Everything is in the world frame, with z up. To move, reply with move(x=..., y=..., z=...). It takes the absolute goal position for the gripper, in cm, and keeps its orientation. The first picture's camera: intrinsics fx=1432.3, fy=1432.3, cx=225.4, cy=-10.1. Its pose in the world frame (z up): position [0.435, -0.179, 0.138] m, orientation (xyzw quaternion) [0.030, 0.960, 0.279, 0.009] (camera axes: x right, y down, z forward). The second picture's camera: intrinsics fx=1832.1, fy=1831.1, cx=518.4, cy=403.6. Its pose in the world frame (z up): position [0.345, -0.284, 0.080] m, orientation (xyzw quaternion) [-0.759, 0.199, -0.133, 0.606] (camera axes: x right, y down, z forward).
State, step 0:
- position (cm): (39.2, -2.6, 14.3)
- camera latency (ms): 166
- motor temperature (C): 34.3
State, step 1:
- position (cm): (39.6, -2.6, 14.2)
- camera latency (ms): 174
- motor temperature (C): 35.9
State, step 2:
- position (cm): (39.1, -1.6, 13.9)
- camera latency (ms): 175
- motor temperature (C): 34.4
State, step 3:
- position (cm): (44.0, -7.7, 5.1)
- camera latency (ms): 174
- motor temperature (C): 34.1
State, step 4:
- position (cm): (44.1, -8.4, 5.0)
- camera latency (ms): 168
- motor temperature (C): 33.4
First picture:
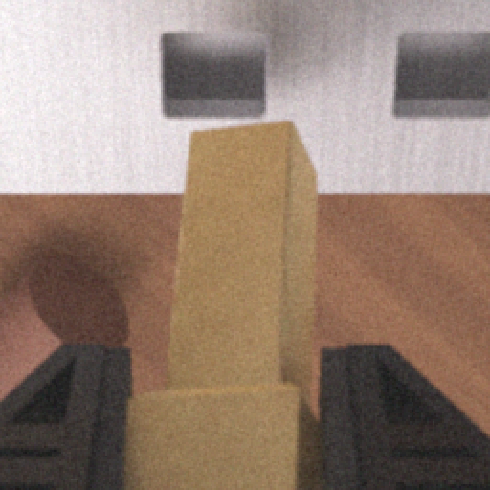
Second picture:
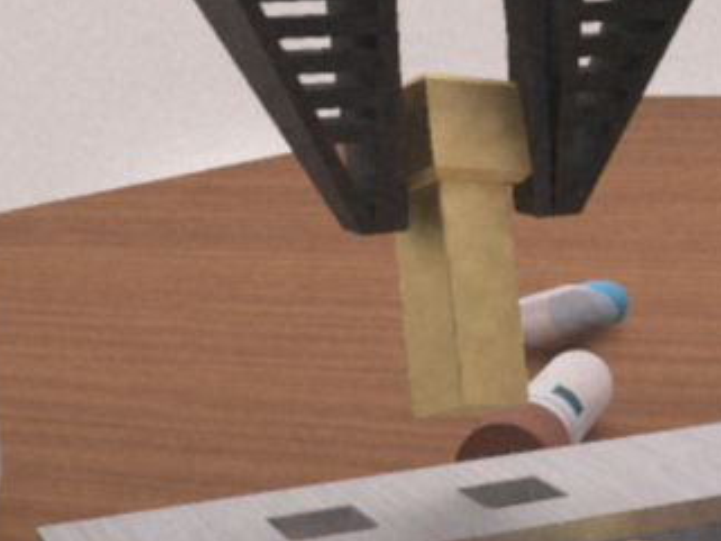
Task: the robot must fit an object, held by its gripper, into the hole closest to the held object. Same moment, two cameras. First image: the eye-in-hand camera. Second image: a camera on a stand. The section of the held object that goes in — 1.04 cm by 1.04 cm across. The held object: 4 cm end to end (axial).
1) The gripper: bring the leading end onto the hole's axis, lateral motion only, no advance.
move(x=44.5, y=-8.6, z=5.0)
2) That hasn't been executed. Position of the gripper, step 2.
(39.1, -1.6, 13.9)
